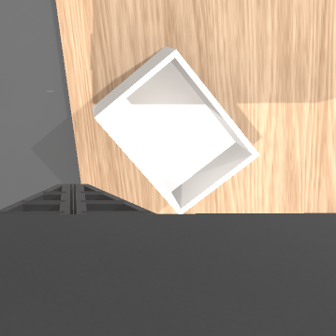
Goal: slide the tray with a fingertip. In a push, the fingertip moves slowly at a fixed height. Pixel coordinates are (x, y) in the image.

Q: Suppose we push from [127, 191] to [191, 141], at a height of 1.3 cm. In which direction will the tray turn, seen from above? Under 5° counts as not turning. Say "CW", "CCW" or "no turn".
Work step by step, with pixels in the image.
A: In the image, it goes mostly right.
The center of mass is at [171, 128].
The push's line passes below the center of mass.
Pushing right, below the center of mass, turns it counterclockwise.
Answer: CCW
